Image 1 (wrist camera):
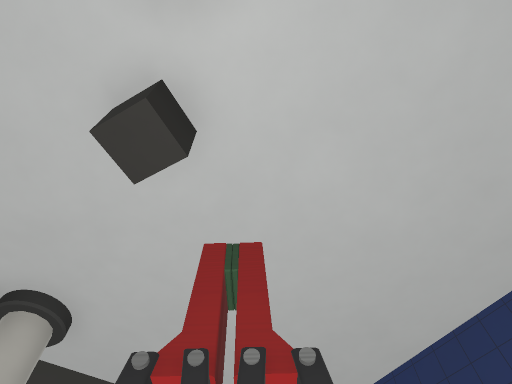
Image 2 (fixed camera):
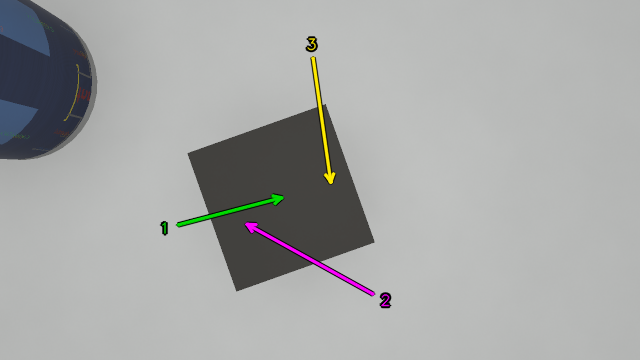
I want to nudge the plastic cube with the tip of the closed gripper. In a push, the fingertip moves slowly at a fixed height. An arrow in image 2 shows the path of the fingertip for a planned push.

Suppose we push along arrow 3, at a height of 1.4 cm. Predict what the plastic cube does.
It slides, and turns clockwise by about 50° (seen from above).
